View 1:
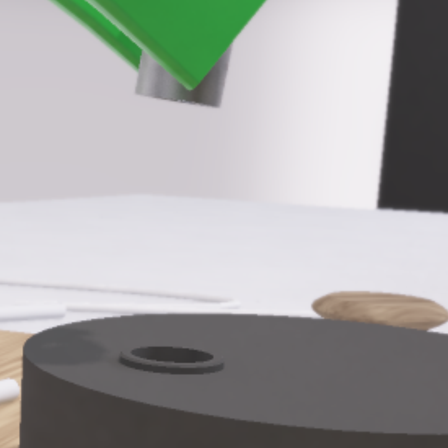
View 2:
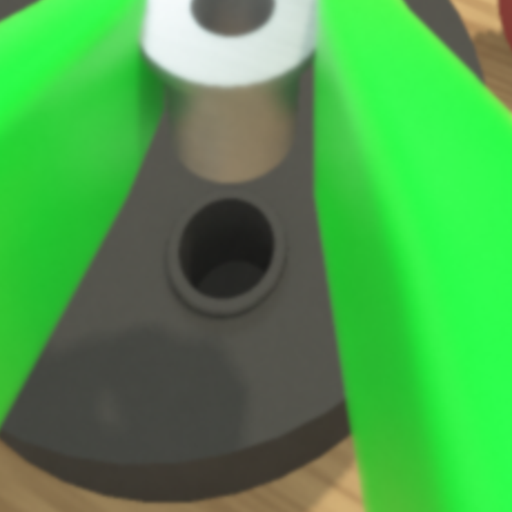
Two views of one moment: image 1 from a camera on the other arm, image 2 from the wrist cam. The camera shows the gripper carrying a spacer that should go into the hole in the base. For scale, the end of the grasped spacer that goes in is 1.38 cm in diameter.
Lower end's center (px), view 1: [177, 100]
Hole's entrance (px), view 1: [172, 354]
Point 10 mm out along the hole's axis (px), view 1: [175, 295]
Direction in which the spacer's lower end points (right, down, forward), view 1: [-0.17, 0.96, 0.23]
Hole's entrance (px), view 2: [226, 246]
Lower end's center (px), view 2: [233, 123]
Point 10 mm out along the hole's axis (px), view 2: [223, 218]
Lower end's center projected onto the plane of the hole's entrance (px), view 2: [246, 263]
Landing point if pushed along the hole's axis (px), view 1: [160, 357]
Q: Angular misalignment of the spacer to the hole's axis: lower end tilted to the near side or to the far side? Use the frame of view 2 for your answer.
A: Near side
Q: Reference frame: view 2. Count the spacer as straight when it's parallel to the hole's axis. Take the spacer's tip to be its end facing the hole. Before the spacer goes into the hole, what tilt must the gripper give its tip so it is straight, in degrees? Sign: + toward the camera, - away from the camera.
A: -7°
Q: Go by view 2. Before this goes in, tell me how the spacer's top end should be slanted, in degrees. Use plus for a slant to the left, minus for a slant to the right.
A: +3°
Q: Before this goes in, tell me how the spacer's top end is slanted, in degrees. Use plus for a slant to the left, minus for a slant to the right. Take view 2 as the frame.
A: -3°
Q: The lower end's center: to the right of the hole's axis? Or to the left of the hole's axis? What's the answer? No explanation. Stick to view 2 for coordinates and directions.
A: Right
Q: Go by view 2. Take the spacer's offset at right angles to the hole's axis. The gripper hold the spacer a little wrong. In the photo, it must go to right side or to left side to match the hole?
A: Left side
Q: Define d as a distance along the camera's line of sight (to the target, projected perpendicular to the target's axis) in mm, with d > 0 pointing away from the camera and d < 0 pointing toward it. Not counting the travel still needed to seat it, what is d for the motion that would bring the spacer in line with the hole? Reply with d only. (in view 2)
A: 2.9
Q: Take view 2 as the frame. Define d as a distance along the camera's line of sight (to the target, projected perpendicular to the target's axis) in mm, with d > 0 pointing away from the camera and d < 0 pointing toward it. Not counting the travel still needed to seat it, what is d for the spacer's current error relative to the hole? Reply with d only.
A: -2.9
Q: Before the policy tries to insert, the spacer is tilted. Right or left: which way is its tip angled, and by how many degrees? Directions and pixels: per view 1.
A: Left, 7 degrees
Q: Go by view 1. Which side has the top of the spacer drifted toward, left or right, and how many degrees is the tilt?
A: Right, 7°
